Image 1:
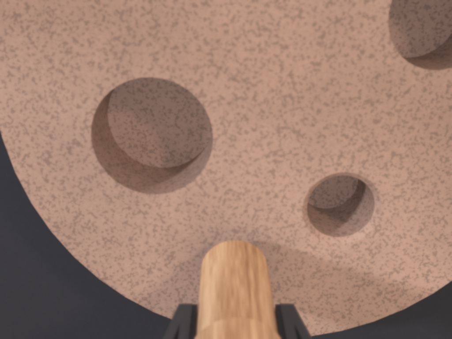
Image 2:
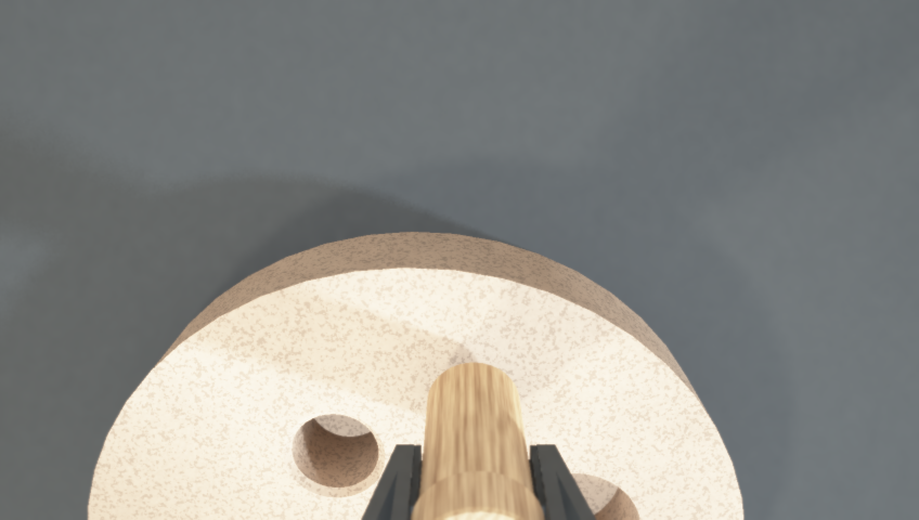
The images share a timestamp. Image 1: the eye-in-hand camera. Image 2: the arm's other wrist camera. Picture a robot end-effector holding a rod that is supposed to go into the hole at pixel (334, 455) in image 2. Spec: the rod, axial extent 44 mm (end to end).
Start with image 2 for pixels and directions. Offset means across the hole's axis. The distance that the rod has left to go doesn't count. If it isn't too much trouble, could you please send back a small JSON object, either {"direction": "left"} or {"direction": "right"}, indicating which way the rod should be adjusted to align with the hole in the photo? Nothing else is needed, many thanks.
{"direction": "left"}
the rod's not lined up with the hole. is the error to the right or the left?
to the right
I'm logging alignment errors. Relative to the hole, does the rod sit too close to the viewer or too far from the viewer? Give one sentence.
It sits too close to the viewer.
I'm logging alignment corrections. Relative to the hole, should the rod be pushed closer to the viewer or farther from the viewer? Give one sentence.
It should be pushed farther from the viewer.
